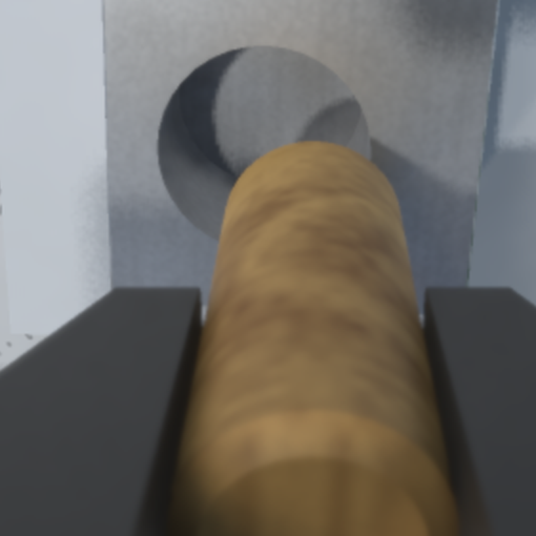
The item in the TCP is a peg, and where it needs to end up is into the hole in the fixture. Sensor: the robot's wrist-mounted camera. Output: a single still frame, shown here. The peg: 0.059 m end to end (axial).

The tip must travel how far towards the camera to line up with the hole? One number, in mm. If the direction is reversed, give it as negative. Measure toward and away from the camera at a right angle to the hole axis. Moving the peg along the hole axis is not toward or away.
4.8
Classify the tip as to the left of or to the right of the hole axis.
right
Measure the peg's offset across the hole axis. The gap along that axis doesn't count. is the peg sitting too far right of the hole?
yes
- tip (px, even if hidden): [312, 220]
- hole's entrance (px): [264, 152]
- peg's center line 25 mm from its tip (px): [312, 320]
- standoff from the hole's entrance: 7.4 mm
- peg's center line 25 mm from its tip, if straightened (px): [312, 320]
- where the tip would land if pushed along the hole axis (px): [312, 197]
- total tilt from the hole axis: 0 degrees
